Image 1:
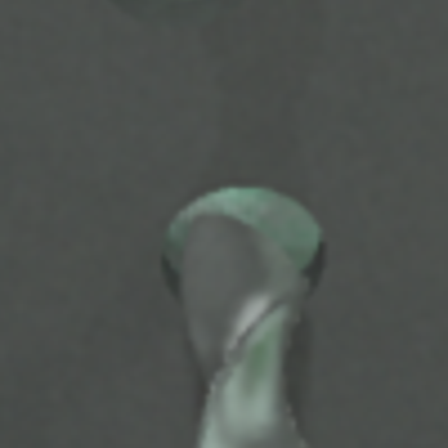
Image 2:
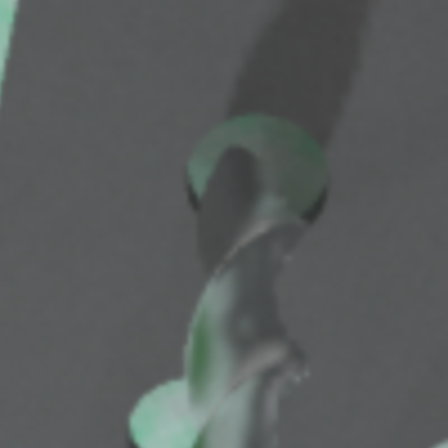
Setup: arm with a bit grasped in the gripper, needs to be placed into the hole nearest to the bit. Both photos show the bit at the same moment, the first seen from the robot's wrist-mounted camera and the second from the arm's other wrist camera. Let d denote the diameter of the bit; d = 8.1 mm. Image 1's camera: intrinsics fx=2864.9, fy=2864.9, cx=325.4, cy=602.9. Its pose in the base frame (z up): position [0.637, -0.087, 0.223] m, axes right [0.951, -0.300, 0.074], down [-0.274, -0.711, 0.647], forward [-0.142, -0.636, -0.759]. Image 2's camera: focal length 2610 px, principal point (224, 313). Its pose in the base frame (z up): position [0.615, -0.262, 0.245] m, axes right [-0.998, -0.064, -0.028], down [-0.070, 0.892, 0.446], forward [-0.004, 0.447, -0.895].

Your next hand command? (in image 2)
It's lined up and straight, so slide it straight in.
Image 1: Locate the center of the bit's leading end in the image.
(242, 249)
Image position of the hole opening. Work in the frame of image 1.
(243, 258)
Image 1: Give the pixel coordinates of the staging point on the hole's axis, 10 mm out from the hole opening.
(251, 349)
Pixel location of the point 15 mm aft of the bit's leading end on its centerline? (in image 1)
(254, 389)
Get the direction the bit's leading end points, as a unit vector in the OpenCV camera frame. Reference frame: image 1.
[-0.07, -0.65, 0.76]
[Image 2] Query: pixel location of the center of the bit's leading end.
(254, 191)
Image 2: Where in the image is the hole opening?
(257, 181)
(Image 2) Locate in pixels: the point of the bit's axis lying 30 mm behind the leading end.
(247, 384)
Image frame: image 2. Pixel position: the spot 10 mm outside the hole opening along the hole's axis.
(255, 238)
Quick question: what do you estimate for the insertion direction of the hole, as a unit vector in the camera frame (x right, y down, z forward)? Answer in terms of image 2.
[0.03, -0.45, 0.89]
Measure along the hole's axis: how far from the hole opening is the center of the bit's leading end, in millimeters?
0.2 mm
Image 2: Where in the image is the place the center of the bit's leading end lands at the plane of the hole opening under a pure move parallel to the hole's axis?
(254, 190)
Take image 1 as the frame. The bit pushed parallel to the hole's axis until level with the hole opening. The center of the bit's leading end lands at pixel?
(242, 248)
